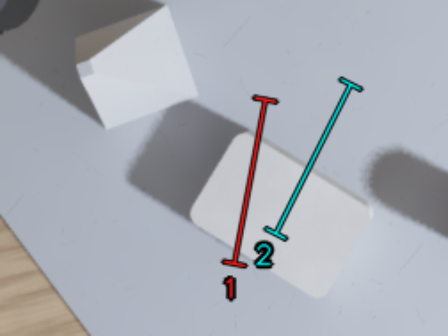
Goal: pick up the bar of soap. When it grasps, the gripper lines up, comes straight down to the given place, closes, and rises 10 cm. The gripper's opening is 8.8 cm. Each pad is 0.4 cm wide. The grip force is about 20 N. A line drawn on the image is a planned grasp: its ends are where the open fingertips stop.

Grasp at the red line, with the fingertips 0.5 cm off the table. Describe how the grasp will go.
It's held firmly, and lifts cleanly.
